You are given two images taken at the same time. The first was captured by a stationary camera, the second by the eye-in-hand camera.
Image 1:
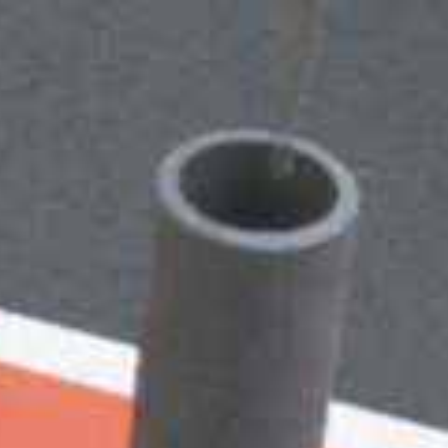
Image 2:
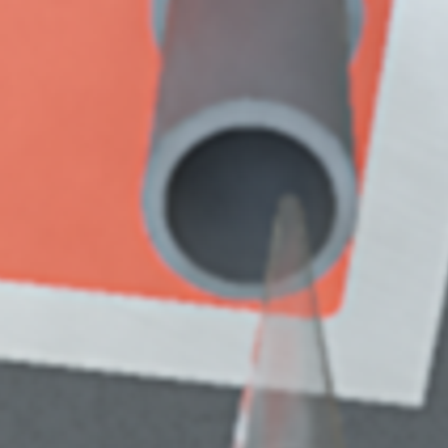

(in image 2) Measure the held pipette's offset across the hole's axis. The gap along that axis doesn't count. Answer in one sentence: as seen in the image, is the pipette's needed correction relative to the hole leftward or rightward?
Its needed correction is leftward.
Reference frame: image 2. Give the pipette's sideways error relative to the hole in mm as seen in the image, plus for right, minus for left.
+3.6 mm
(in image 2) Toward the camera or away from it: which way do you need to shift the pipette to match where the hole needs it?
Away
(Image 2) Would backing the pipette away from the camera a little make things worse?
No
